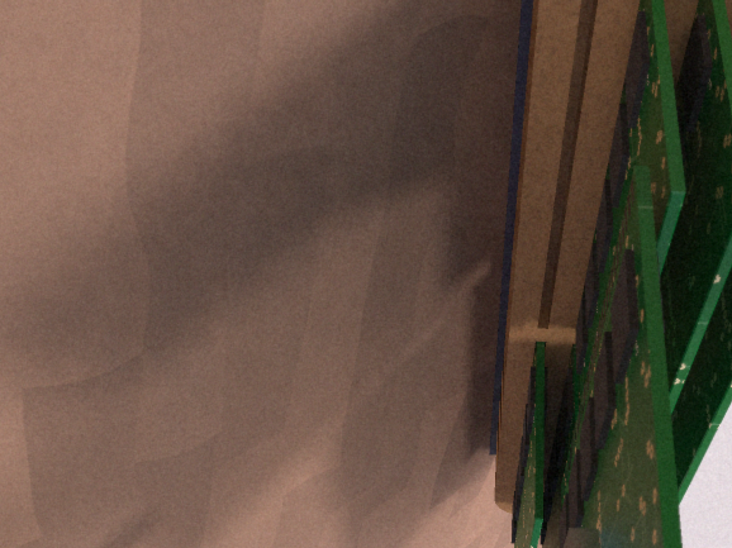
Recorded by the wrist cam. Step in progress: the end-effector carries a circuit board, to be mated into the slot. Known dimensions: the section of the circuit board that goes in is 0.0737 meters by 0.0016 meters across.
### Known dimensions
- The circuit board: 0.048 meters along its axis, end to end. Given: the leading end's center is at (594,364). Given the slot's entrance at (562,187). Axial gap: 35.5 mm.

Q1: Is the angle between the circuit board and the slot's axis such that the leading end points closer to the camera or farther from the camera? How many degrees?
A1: 0 deg
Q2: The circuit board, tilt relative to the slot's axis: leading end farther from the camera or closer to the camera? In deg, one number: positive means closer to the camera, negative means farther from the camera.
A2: 0
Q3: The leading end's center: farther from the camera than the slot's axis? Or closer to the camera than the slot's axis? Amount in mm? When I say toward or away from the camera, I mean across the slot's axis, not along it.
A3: Farther, 2.7 mm
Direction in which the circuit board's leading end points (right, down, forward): [0.04, -0.86, 0.51]
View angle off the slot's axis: 41 deg
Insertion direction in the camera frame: [0.04, -0.86, 0.51]
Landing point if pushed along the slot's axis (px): (589,198)
